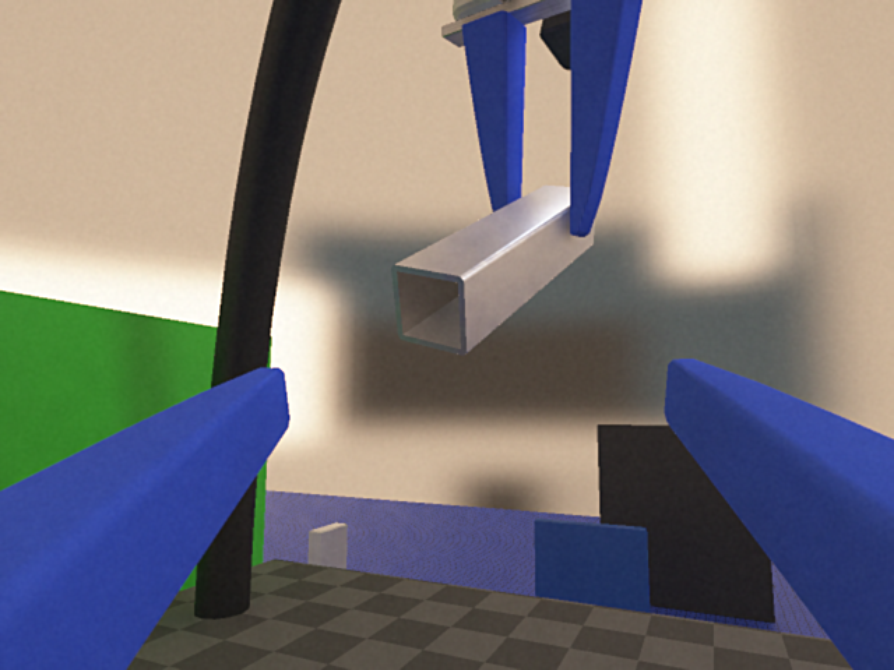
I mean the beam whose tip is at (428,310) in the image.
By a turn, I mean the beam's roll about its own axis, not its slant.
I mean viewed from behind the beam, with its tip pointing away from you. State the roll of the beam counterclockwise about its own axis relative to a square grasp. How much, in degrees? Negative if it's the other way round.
12.0

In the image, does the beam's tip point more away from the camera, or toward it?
toward
